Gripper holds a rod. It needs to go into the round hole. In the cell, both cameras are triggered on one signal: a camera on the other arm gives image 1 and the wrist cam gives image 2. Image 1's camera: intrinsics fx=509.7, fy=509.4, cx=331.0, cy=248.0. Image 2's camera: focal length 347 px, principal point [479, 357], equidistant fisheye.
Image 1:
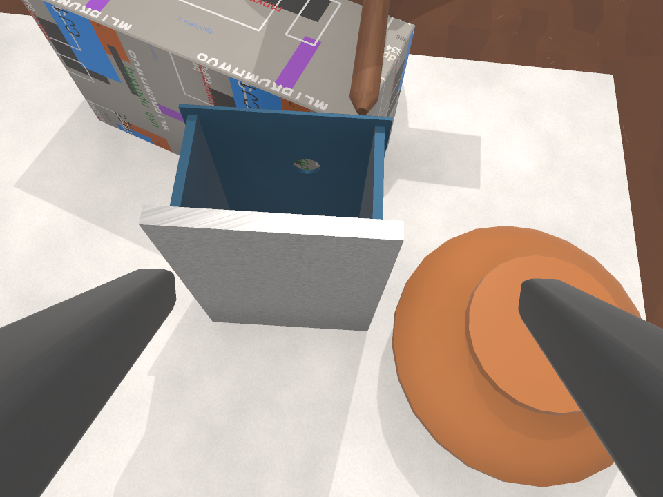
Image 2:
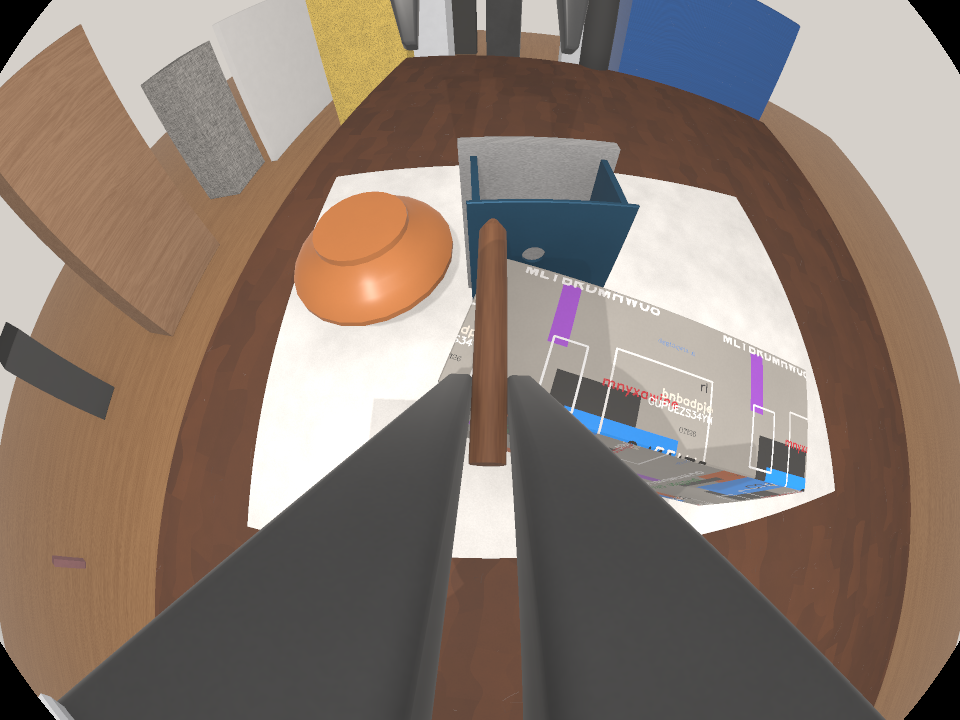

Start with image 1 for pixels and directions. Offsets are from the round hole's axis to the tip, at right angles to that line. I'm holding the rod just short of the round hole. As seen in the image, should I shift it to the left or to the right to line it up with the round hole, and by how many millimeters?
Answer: To the left, 17 mm

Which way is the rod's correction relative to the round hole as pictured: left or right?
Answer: Left

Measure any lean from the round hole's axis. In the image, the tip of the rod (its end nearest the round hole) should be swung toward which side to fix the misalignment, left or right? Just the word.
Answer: right

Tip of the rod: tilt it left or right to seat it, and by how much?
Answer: Right by 4°

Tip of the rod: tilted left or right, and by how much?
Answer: Left by 4°

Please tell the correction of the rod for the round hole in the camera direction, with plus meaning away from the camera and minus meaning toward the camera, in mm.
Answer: +24 mm

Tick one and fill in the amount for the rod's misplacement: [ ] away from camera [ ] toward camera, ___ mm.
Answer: Toward camera, 24 mm

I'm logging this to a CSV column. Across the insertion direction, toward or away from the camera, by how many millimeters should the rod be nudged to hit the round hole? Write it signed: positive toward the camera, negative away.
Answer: -24
